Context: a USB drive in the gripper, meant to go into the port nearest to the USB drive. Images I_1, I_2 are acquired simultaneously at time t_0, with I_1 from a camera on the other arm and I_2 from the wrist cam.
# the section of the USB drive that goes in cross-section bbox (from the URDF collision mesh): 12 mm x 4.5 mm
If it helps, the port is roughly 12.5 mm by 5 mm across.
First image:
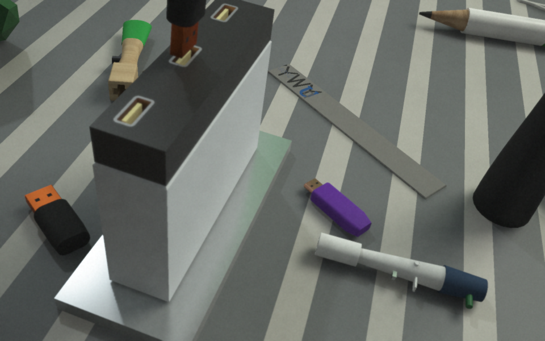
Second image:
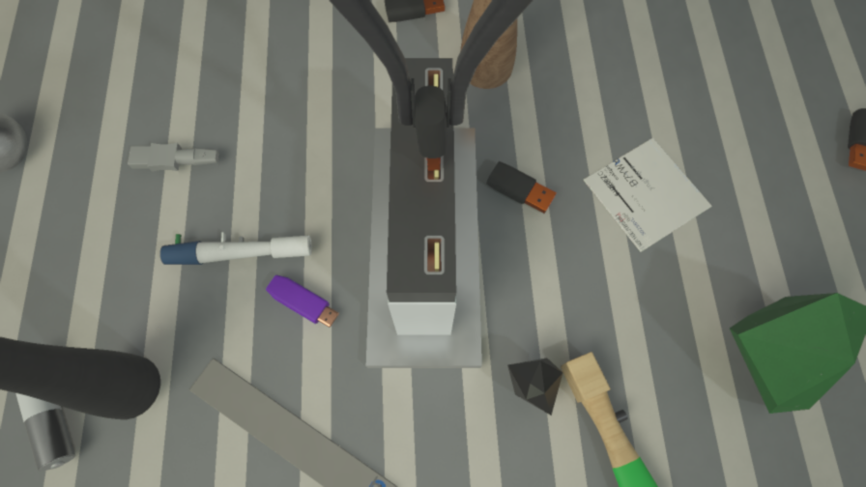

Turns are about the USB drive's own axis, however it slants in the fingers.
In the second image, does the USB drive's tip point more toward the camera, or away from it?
away
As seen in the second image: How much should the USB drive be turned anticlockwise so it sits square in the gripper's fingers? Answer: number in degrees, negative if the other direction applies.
0
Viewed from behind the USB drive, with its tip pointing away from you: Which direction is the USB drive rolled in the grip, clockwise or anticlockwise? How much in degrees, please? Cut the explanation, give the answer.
0 deg
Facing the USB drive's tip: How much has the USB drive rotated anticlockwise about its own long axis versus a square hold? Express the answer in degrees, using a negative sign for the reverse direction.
0
